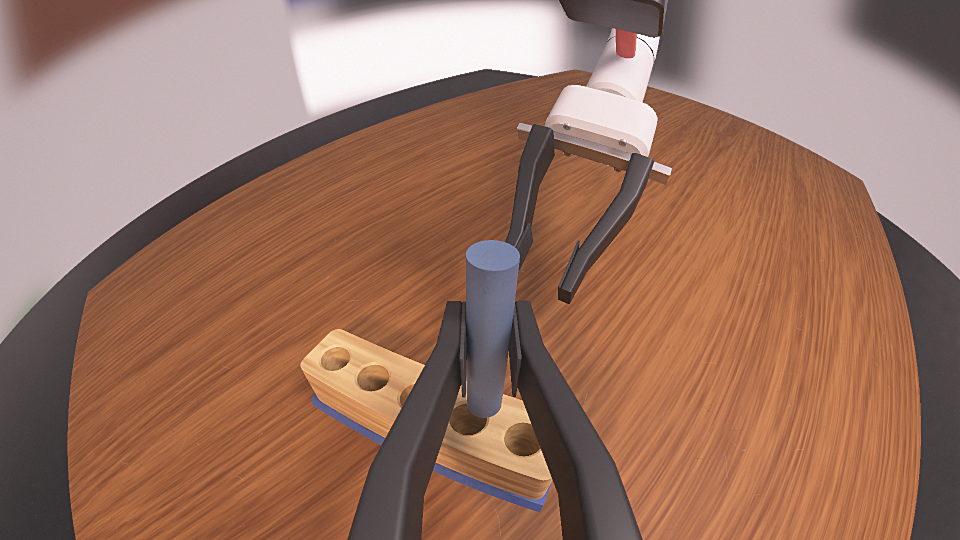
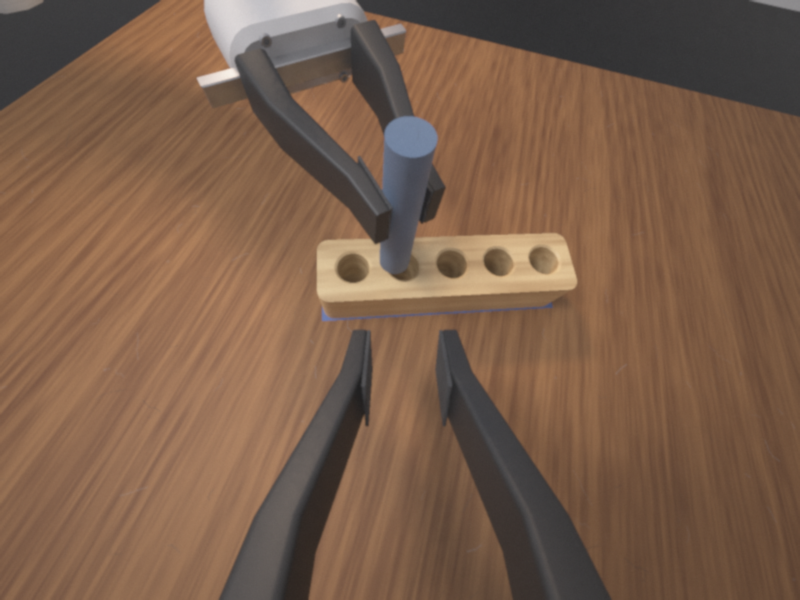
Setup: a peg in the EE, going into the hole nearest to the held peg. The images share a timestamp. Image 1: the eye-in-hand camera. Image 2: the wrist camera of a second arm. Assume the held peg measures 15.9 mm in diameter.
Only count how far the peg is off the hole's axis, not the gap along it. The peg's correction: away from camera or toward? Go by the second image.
Away from the camera.

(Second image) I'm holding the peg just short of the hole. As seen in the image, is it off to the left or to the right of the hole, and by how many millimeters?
To the left, 6 mm

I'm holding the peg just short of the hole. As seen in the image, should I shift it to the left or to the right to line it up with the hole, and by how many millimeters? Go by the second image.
To the right, 6 mm

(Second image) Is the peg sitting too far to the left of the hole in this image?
Yes

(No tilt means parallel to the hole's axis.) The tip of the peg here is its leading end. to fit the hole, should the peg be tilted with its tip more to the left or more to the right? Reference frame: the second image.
left

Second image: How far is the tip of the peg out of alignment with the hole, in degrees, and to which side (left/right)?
1.5 degrees, right
